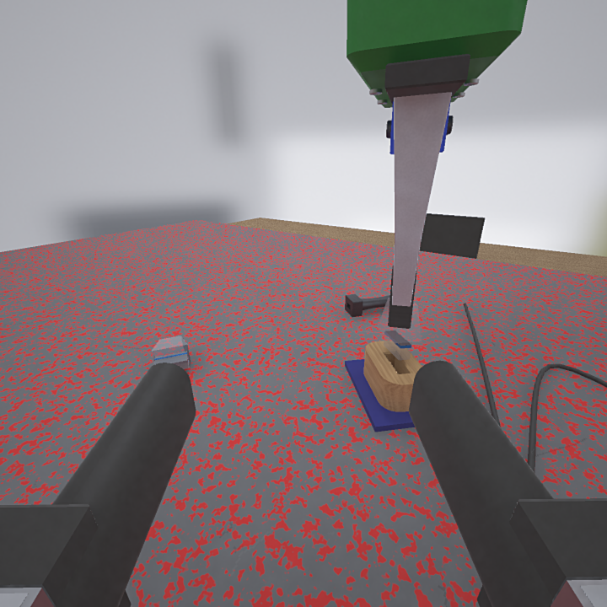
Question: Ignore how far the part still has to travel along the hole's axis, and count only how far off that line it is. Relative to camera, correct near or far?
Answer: Near
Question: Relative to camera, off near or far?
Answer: Far
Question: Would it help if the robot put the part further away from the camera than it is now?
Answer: No
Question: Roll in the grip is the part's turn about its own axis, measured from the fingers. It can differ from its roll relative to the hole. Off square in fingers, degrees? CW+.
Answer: -27.9°
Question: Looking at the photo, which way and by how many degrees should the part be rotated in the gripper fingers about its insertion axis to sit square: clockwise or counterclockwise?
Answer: clockwise, 27.9°
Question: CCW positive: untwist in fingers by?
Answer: -27.9°
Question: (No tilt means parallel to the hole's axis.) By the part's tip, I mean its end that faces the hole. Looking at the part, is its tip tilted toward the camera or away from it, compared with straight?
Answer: toward
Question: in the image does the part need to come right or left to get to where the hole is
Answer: right
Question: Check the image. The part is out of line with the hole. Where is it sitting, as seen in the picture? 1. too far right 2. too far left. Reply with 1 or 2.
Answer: 2
